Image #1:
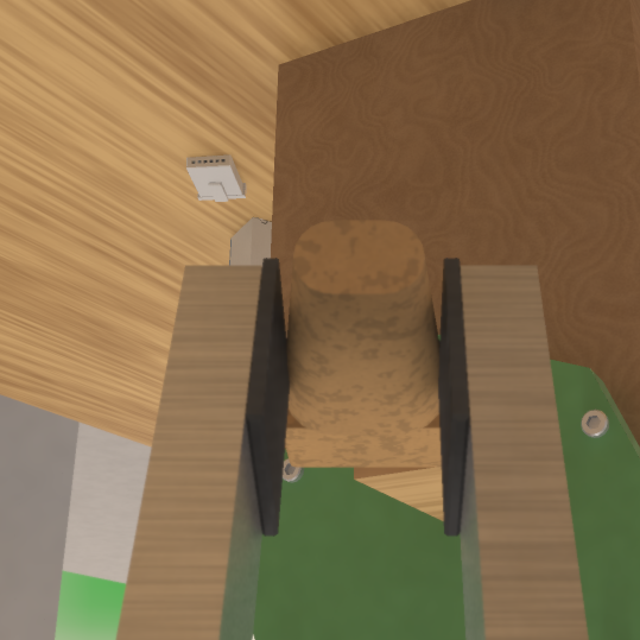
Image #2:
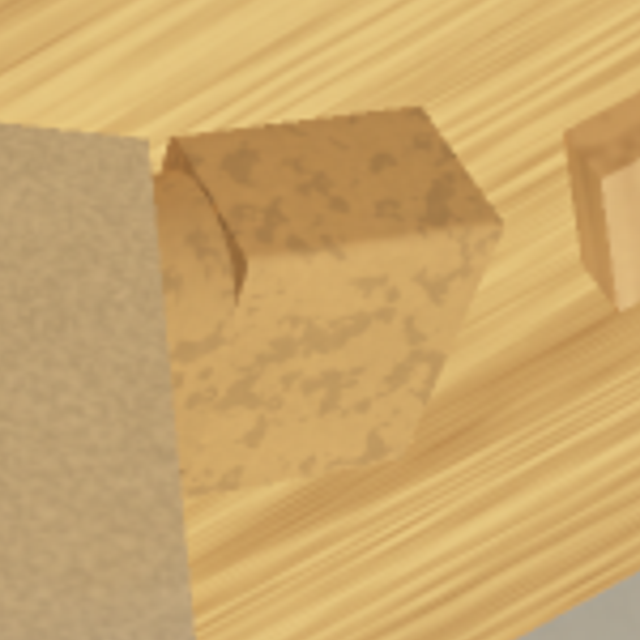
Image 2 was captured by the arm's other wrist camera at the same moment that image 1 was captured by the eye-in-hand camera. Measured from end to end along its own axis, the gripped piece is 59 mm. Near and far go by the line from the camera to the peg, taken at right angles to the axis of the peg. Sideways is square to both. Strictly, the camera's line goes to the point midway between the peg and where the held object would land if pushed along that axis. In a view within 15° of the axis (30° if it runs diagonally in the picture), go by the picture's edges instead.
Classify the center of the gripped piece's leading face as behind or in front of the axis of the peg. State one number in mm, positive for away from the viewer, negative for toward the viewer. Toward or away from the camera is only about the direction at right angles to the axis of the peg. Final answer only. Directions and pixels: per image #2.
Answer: -1
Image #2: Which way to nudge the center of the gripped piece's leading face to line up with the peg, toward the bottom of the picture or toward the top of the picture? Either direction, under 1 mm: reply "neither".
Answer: Down
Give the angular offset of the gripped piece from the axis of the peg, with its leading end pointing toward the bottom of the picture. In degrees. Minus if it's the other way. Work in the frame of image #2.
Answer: 16
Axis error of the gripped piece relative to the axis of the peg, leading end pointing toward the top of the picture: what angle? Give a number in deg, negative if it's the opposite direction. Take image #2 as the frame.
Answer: -16
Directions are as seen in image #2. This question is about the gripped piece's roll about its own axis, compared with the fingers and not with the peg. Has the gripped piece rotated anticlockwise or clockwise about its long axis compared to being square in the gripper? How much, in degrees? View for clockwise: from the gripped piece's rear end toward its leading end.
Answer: 0°
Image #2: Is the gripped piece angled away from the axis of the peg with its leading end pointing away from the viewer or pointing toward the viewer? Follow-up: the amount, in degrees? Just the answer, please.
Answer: 23° away
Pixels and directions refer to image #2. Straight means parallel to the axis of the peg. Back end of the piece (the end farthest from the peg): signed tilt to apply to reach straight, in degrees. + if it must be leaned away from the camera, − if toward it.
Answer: 23°
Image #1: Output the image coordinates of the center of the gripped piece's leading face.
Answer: (367, 428)
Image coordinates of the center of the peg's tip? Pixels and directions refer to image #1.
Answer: (396, 458)
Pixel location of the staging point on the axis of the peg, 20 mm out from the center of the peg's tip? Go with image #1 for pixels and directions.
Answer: (338, 427)
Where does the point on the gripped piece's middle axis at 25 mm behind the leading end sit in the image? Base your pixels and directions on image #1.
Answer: (364, 370)
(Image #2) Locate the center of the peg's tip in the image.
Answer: (591, 224)
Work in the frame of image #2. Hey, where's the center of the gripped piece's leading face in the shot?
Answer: (411, 287)
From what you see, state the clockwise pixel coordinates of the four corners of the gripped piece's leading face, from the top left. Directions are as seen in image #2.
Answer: (420, 99), (509, 225), (403, 464), (328, 339)
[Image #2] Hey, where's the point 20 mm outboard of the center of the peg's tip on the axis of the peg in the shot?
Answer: (343, 353)
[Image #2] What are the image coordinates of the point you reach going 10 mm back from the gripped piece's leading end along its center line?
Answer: (287, 306)
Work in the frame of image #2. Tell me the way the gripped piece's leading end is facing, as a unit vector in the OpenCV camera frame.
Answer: [0.94, -0.14, 0.32]
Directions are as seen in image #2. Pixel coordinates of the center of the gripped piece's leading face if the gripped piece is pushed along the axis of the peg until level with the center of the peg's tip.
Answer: (580, 199)
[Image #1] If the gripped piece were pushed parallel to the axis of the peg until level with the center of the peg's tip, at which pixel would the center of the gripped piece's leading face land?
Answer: (405, 450)
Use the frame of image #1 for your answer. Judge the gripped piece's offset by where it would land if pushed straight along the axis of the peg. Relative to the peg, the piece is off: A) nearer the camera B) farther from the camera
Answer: A
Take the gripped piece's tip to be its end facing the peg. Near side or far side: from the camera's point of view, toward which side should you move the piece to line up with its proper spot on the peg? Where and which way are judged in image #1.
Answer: Far side
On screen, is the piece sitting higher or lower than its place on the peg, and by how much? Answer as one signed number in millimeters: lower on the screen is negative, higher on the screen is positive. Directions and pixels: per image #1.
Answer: +2 mm
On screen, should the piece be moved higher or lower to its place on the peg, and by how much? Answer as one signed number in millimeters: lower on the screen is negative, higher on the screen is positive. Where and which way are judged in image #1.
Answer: -2 mm
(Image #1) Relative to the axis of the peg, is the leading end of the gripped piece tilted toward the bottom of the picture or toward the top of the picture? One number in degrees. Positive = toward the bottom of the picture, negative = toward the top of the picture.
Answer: 16
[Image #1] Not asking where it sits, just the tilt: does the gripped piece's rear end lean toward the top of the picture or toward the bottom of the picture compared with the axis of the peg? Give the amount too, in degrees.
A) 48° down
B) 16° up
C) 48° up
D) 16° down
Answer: B
